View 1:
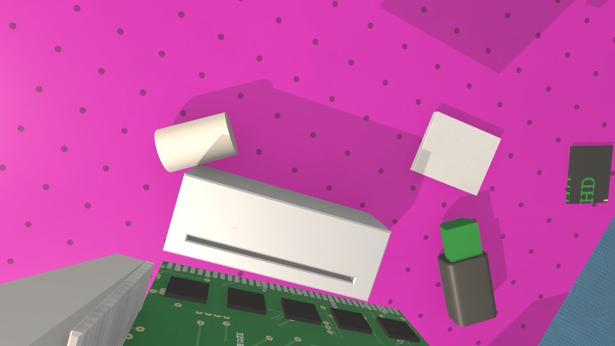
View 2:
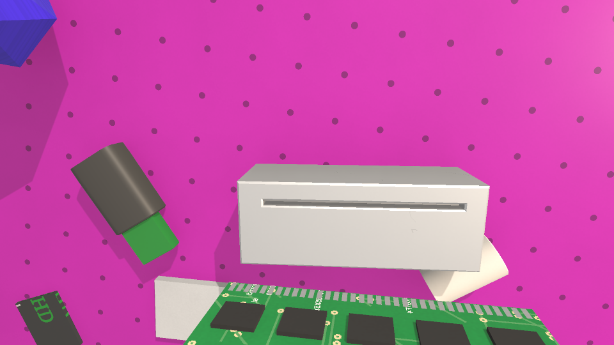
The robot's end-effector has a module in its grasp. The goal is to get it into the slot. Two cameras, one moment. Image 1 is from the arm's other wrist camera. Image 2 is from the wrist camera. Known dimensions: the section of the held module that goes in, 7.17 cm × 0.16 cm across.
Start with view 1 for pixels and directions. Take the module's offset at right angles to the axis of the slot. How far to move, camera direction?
7.9 mm away from the camera.
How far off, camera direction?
7.9 mm too close to the camera.
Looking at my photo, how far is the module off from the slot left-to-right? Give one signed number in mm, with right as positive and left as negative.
+4.5 mm
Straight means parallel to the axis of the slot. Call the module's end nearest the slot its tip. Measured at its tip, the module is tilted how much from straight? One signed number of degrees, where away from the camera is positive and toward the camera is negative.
-2°
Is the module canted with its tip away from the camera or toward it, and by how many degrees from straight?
Tip toward the camera, 2°
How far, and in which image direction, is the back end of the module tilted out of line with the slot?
5° to the right
